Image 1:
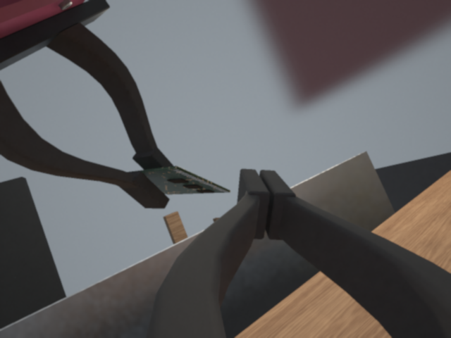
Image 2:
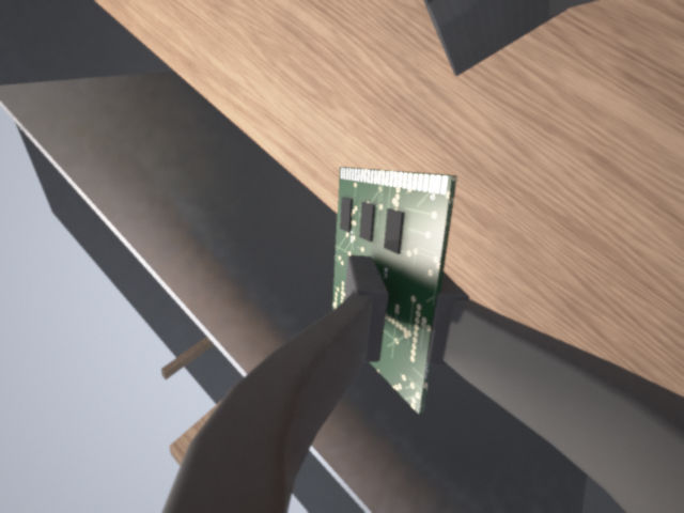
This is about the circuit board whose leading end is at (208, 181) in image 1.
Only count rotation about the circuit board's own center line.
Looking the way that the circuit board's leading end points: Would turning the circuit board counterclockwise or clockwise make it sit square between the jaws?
counterclockwise
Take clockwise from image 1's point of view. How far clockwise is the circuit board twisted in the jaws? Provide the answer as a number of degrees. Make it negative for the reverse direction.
-24
